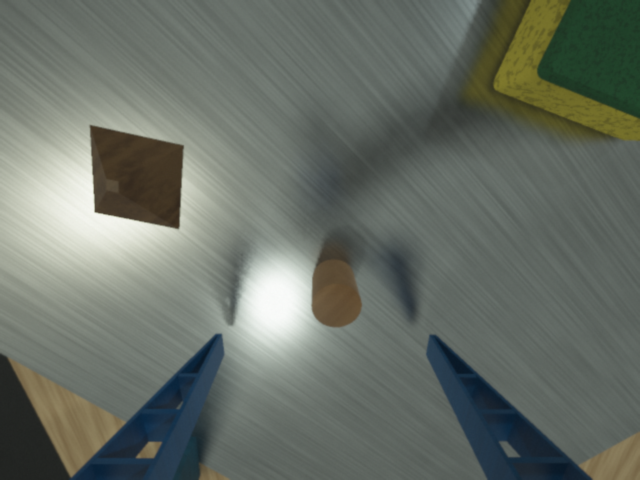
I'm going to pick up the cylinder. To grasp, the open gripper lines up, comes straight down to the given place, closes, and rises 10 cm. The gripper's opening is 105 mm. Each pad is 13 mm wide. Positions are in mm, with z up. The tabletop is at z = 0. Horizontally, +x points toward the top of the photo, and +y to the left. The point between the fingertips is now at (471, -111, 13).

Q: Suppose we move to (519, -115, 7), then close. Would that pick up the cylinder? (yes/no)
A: no

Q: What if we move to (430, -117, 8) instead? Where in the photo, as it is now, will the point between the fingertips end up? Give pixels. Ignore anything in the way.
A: (334, 395)

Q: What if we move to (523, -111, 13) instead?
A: (326, 249)

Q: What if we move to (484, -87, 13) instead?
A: (278, 322)

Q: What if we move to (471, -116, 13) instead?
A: (335, 344)

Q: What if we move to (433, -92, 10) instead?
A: (291, 396)

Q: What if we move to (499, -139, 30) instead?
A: (394, 317)
